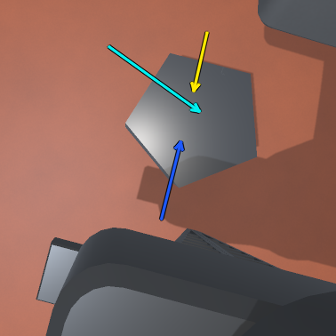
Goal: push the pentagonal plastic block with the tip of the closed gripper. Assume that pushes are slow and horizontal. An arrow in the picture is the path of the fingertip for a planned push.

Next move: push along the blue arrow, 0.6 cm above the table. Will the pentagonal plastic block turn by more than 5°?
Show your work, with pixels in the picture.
The push goes from (161, 219) to (180, 142).
In the picture, it goes mostly up.
The center of mass is at (190, 121). Projected to the push's height, it's at (186, 122).
The push's line passes through the center of mass.
Pushing up, through the center of mass, slides it with almost no turn.
Answer: No
